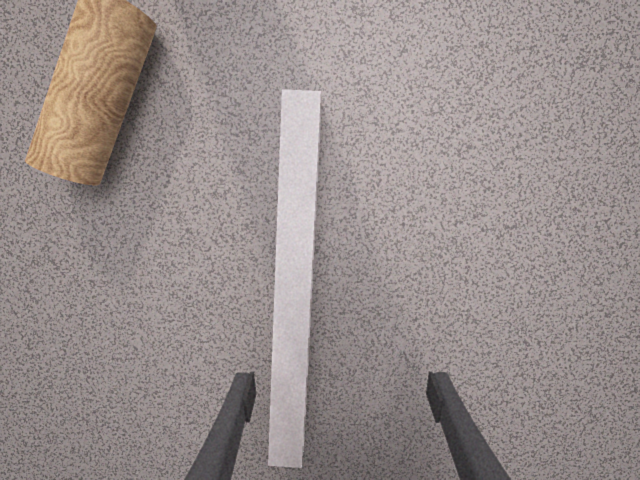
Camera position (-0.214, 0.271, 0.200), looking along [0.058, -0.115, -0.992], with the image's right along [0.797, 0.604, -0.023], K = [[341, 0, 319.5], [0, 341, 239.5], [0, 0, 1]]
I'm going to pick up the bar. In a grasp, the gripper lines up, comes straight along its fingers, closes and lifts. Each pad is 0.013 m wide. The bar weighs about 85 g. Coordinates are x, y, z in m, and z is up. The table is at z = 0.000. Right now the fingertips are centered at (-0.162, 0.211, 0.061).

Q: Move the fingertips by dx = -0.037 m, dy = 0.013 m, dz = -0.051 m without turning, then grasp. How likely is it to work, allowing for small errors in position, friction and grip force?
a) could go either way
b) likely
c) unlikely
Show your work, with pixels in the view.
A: Open fingertips: (235, 279) and (364, 278)
Their height above the table: 0.010 m
Way in: clear.
The fingers overlap it by 0.016 m from their tips.
Width at the pads: 0.019 m
Once gripped, the pads press on it head-on.
Weight: about 85 g
Center of mass: (294, 286)
The pads can hold that.
Answer: b

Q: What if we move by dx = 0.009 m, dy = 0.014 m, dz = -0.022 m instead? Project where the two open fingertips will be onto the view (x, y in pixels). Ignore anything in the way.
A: (296, 347) and (447, 346)

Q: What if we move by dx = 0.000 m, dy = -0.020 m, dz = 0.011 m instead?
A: (220, 434) and (402, 434)

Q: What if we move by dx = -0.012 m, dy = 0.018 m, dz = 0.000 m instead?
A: (258, 335) and (433, 334)

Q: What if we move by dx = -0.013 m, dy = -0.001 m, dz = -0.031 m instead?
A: (246, 336) and (388, 336)

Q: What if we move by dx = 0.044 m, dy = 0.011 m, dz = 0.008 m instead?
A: (352, 435) and (533, 436)

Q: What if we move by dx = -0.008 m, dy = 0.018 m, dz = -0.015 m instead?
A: (269, 326) and (428, 326)

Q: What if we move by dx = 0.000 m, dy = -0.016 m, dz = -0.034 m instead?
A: (252, 369) and (389, 369)
